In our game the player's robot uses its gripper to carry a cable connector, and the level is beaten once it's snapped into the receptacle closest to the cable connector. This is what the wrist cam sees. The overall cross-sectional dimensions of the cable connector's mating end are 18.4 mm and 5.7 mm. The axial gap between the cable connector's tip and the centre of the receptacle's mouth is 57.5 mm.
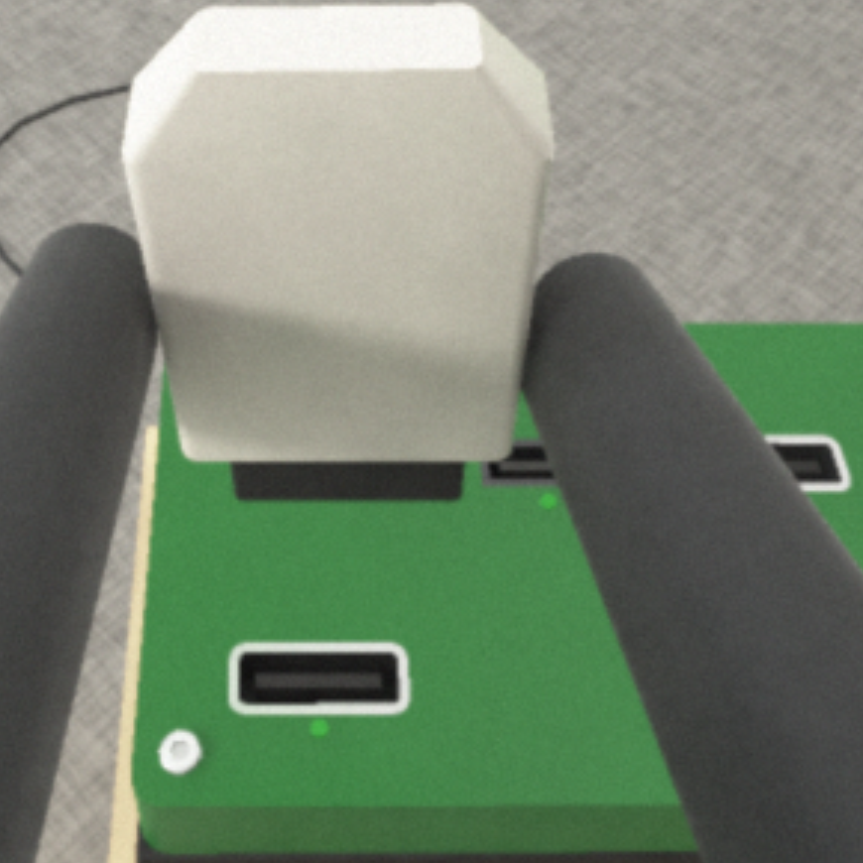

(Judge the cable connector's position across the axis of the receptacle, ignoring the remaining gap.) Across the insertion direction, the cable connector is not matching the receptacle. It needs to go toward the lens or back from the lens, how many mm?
Back from the lens, 6.1 mm.

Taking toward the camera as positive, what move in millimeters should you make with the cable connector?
-6.1 mm

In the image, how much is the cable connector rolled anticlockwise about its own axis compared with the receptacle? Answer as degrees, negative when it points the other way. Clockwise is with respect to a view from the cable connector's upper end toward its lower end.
-2

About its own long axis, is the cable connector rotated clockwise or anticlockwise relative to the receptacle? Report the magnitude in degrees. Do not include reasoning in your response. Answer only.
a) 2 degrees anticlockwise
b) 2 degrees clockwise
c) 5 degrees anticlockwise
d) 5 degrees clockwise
b

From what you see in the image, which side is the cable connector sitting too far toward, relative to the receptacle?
The right

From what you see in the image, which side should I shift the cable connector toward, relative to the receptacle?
The left
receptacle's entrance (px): (318, 677)
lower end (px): (348, 471)
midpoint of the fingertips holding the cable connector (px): (340, 321)
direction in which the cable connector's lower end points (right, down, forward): [0.03, 0.68, 0.73]
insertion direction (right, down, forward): [-0.02, 0.68, 0.73]
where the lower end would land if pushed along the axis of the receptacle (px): (327, 732)
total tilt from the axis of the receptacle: 3 degrees
